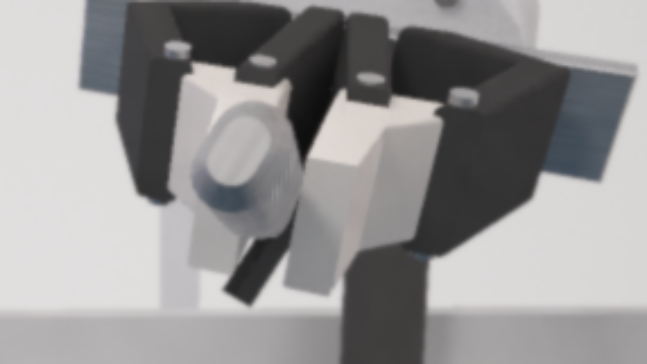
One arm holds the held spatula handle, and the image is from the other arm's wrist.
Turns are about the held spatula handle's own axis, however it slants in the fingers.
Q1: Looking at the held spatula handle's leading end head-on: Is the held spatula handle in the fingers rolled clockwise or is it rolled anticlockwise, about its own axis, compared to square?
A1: Clockwise

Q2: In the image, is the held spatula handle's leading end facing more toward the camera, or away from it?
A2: Toward
